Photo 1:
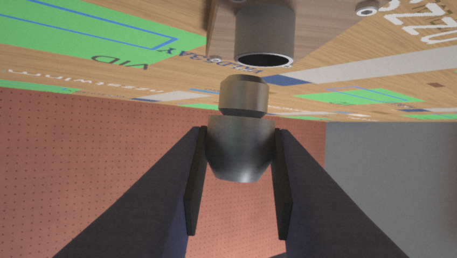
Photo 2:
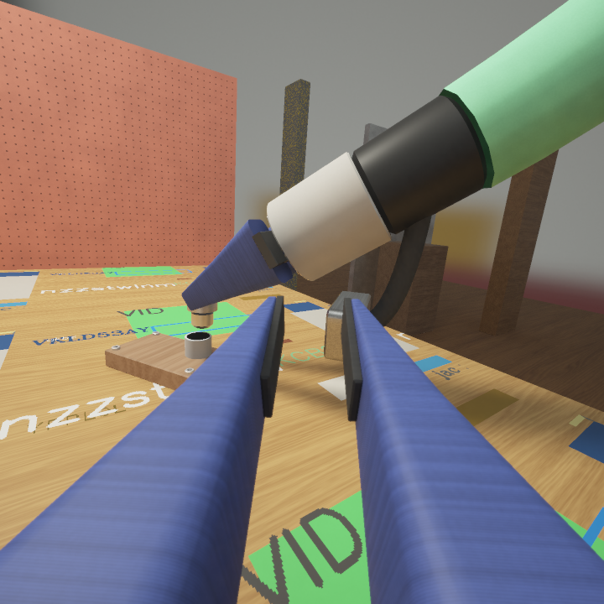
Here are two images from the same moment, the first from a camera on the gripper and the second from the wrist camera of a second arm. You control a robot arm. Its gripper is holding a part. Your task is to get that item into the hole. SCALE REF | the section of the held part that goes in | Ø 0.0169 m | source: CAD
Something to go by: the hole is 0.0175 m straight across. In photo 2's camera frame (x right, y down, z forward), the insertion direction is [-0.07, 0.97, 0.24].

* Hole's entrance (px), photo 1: (263, 60)
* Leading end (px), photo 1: (245, 77)
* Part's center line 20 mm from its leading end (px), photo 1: (240, 135)
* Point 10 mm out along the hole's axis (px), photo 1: (261, 89)
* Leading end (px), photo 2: (202, 326)
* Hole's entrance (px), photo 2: (198, 336)
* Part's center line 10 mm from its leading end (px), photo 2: (202, 314)
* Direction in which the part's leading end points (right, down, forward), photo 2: [-0.08, 0.98, 0.20]
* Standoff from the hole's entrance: 6.1 mm
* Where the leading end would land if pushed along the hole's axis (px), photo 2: (202, 333)
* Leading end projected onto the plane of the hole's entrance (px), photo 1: (246, 60)
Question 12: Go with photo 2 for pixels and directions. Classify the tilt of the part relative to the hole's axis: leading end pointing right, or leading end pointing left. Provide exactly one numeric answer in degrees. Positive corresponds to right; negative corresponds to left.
-1
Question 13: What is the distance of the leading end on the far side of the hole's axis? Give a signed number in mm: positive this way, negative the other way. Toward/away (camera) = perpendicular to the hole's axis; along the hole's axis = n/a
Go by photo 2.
+4.9
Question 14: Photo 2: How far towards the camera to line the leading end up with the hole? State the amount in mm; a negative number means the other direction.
+4.9
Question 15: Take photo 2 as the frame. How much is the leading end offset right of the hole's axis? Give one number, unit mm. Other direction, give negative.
+3.0
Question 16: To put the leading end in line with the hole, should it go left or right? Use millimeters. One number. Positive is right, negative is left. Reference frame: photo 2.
-3.0
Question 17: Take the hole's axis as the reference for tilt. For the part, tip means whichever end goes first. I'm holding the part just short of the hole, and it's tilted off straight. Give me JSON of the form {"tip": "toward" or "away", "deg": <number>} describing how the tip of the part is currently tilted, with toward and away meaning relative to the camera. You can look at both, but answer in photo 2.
{"tip": "toward", "deg": 2}
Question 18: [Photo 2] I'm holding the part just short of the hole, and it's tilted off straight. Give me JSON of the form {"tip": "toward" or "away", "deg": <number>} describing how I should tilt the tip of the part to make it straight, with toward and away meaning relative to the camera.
{"tip": "away", "deg": 2}
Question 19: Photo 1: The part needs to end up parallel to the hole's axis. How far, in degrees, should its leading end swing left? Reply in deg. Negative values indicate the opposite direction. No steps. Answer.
+2
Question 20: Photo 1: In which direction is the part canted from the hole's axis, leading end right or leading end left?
Right
